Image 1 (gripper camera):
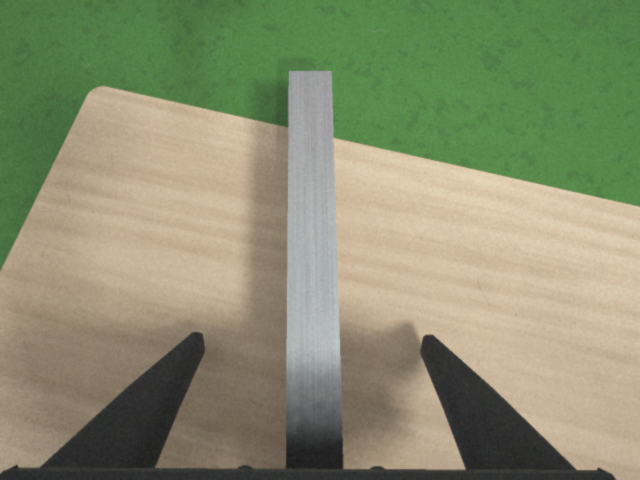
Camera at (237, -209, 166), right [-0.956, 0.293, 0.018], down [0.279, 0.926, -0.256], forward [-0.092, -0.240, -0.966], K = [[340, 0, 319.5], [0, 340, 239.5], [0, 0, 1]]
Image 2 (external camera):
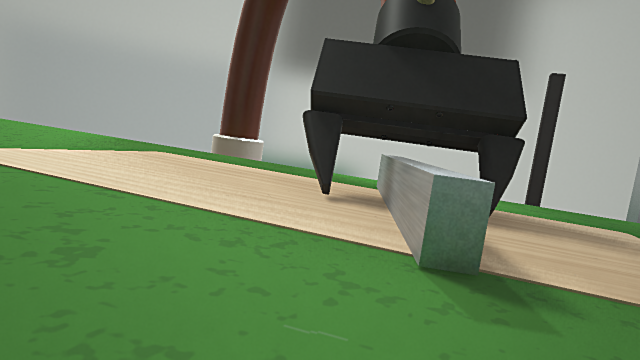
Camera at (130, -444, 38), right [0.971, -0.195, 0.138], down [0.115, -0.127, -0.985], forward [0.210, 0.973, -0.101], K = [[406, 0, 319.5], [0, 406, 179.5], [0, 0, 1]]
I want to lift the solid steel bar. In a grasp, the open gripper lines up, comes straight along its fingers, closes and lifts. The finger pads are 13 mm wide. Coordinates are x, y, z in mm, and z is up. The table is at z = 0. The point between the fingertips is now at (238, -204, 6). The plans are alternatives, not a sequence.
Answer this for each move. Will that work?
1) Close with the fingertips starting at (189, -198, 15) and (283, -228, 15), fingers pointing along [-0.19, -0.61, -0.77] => Yes
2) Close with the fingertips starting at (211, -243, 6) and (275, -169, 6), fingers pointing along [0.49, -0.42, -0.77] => No
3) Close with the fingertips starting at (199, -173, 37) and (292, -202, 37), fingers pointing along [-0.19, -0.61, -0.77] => No
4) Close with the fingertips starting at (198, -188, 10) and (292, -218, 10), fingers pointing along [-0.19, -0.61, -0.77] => Yes
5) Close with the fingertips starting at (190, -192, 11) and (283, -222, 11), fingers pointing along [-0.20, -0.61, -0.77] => Yes
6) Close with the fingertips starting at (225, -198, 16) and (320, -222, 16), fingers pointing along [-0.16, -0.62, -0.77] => Yes
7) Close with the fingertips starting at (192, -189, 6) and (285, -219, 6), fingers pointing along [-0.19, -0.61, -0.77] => Yes
